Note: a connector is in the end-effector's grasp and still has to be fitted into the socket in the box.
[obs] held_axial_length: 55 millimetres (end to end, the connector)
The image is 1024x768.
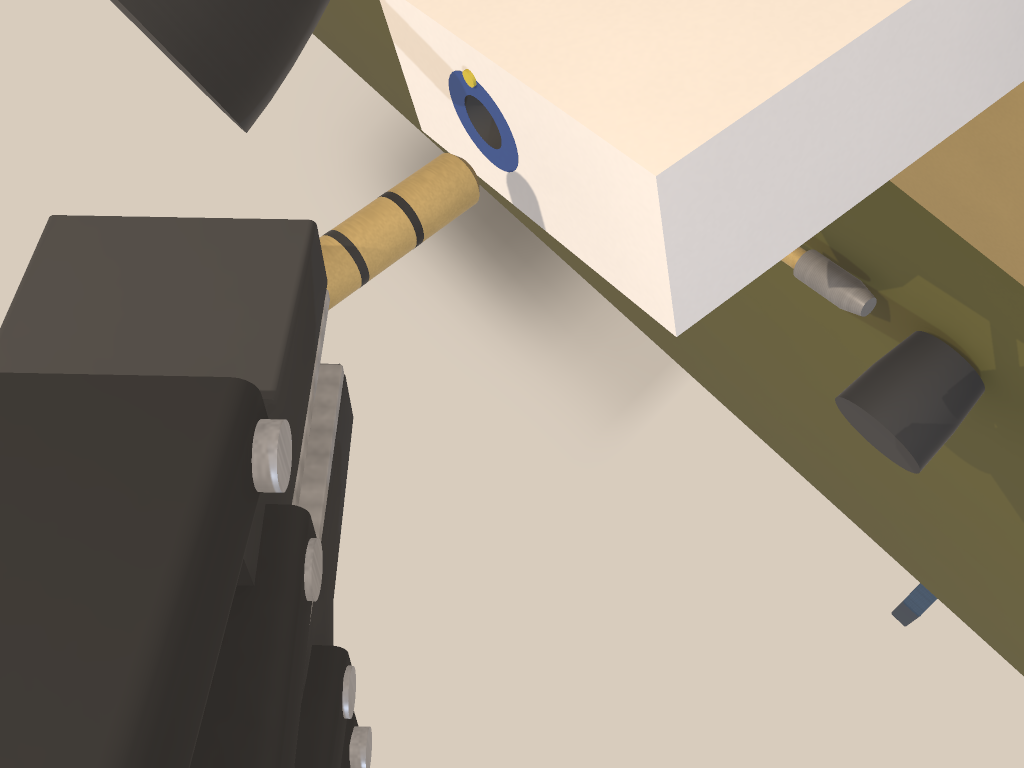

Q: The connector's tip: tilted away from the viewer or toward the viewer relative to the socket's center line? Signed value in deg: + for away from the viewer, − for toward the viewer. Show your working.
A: Tip at (464,174)
10 mm back along its center line: (395,223)
If it were straight, that would be at (388,224)
The difference has a component of 4.7 px toward the viewer
At about 2.29 px/mm, that's 4.7 / 2.29 = 2.1 mm
Its tail end leans asin(2.1 / 10) = 12° that way, so its tip points away from the viewer
Final answer: 12

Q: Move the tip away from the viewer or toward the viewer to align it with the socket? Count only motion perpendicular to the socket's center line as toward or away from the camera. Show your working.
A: Tip at (464,174), socket at (483,122)
Gap along the axis ≈ 6.6 mm
Pushed straight in, it lands at (513,143)
Its miss has a component of 14.2 px toward the viewer
Scale that way ≈ 3.2 px/mm
Offset = 14.2 / 3.2 = 4.4 mm
Final answer: away

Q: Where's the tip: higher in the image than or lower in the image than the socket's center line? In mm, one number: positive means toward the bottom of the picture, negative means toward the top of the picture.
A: 3.6
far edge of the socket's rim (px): (474,128)
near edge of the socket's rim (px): (492,115)
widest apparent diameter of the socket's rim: 62 px
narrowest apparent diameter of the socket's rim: 21 px
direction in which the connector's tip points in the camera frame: [0.69, -0.58, 0.43]
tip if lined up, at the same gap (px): (435,152)
